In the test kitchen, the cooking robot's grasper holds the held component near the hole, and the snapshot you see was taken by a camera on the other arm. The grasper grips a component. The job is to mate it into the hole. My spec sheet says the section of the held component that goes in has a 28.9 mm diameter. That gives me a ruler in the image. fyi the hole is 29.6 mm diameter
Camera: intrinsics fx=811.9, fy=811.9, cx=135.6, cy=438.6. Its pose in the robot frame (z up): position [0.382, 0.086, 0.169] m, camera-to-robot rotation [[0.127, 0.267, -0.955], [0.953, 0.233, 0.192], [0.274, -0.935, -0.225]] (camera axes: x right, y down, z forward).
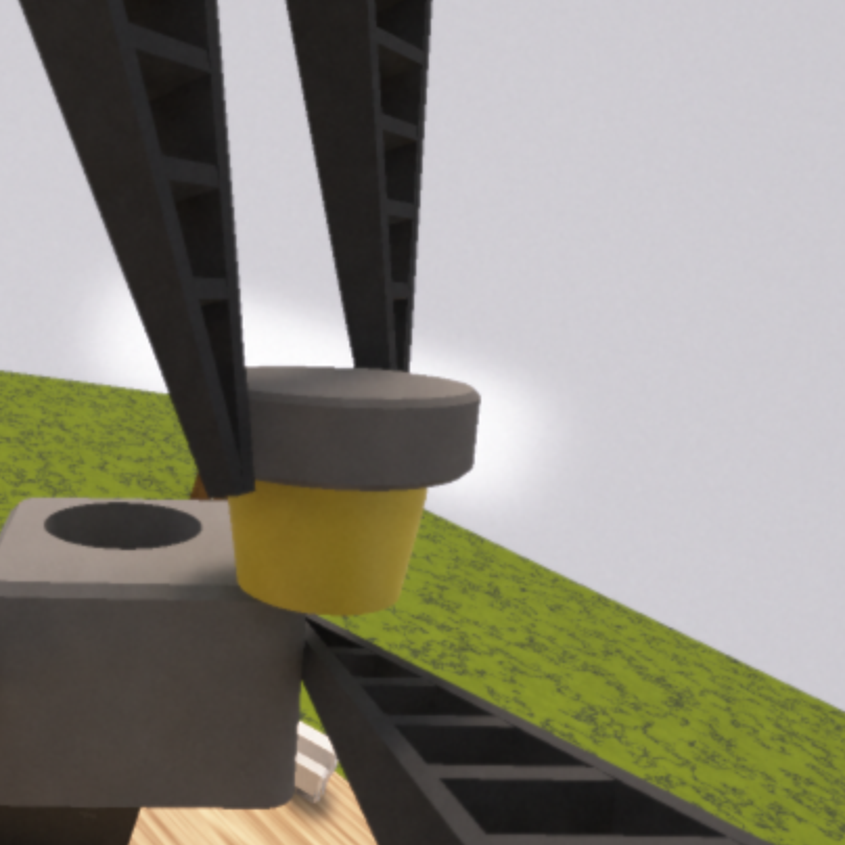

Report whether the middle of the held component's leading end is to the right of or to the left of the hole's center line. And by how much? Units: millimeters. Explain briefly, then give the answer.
Leading end at (316, 583), hole at (123, 523)
Gap along the axis ≈ 0.1 mm
Pushed straight in, it lands at (316, 584)
Its miss has a component of 193.9 px to the right
Scale that way ≈ 5.93 px/mm
Offset = 193.9 / 5.93 = 32.7 mm
=> 32.7 mm right

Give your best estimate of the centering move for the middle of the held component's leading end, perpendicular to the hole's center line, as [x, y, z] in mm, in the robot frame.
[-32.4, -24.5, -8.7]

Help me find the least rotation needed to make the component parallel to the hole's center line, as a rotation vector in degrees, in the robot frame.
[0, 0, 0]

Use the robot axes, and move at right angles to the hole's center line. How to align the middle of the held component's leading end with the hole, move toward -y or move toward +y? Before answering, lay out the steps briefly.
Move to the right ≈ -32.7 mm, along [0.23, 0.94, 0.25]
Move further from the camera ≈ 25.7 mm, along [-0.97, 0.24, -0.01]
y: -32.7 × 0.94 + 25.7 × 0.24 = -24.6 mm
=> -y

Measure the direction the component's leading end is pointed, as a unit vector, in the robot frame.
[0.07, 0.24, -0.97]

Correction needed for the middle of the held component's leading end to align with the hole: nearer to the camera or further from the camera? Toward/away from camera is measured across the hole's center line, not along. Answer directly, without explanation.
Further

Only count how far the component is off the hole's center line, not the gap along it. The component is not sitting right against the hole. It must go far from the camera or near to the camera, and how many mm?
Far from the camera, by 25.7 mm.

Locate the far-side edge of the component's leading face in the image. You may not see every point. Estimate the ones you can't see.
(308, 557)

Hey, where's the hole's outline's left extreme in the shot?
(45, 519)

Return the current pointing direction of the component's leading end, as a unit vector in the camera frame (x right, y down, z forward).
[-0.02, 0.98, 0.19]

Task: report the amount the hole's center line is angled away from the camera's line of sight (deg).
73

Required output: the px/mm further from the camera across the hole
1.7

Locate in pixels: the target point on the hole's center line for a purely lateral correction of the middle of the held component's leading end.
(123, 522)

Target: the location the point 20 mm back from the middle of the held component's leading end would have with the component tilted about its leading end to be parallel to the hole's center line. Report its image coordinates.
(325, 454)

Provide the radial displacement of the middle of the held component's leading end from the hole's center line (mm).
41.6
